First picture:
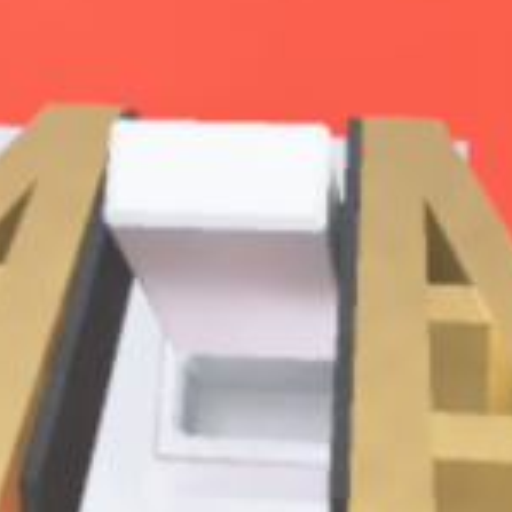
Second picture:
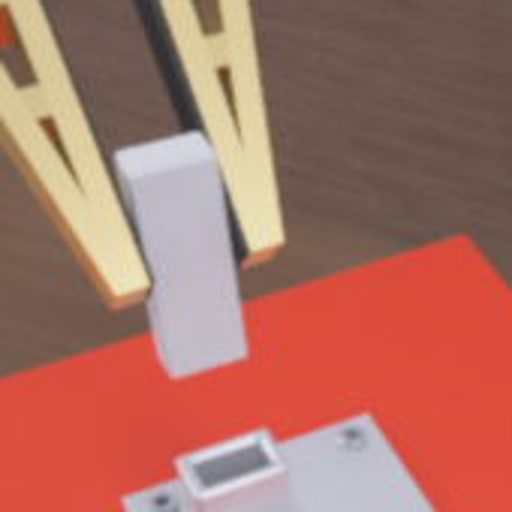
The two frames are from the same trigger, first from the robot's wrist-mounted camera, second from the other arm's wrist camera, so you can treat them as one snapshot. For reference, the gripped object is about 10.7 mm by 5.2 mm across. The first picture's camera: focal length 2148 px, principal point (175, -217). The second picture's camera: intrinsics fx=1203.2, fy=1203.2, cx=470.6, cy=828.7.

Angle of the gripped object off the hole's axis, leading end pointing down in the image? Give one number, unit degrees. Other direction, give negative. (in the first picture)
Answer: -0.8
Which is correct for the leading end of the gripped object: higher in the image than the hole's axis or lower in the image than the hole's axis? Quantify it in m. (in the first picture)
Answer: 0.0004 m higher
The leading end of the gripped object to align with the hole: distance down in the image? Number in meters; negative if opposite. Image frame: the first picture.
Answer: +0.0004
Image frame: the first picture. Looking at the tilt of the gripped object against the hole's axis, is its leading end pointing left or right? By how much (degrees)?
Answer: 1.6° right
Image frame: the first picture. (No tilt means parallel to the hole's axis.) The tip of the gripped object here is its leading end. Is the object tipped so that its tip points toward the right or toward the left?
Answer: Its tip points toward the right.
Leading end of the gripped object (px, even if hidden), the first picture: (264, 314)
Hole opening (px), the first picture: (264, 395)
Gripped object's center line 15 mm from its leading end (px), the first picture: (241, 245)
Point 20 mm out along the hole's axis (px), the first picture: (245, 318)
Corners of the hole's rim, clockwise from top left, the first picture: (184, 349), (348, 356), (345, 442), (179, 434)
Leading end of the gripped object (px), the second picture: (203, 359)
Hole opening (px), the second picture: (232, 461)
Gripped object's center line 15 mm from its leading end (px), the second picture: (184, 256)
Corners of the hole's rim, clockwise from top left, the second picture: (189, 461), (259, 437), (274, 461), (203, 486)
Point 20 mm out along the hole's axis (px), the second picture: (208, 348)
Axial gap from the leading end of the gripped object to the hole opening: 0.0191 m
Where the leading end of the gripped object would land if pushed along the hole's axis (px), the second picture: (226, 466)
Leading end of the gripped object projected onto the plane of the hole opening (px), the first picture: (280, 388)
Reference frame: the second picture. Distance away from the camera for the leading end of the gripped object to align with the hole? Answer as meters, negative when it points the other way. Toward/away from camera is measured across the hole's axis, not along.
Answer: +0.0007
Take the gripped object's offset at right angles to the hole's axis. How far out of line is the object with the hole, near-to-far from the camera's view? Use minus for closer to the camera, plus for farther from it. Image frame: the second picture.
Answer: -0.7 mm
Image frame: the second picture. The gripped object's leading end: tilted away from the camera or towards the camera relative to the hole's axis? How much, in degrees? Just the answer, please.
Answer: 1.2° towards
